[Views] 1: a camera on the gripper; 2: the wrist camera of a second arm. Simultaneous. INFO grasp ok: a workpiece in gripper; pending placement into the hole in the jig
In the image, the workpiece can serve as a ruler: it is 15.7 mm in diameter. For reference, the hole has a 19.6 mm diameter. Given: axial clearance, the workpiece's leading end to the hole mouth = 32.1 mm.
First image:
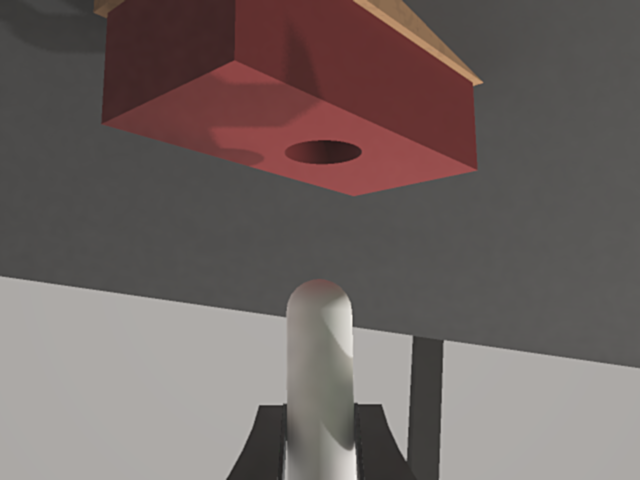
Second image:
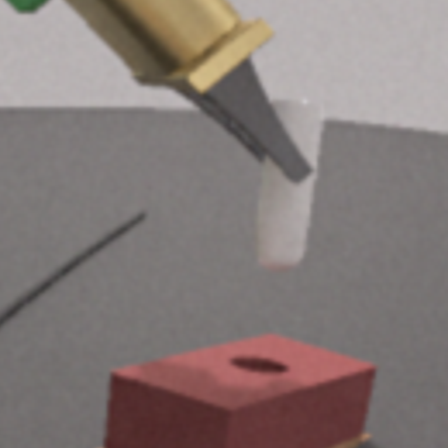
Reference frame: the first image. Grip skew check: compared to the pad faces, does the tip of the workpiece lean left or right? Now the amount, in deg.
left, 0.4°
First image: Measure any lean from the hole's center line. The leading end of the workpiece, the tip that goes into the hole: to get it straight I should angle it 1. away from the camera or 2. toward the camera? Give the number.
2
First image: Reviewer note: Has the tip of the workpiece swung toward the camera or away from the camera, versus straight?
The tip has swung 2.2° away from the camera.
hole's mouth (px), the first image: (323, 153)
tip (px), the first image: (318, 280)
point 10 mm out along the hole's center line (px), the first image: (323, 191)
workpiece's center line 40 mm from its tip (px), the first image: (321, 453)
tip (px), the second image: (276, 270)
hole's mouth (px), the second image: (259, 364)
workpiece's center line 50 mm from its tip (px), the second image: (297, 114)
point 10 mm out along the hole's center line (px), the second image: (263, 335)
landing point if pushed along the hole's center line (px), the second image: (260, 366)
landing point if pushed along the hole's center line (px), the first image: (317, 153)
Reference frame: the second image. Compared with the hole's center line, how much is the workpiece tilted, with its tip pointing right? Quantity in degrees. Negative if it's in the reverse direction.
2.2
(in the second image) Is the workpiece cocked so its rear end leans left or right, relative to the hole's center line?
left
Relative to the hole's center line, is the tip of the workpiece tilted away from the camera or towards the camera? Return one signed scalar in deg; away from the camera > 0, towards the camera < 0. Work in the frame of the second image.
0.3
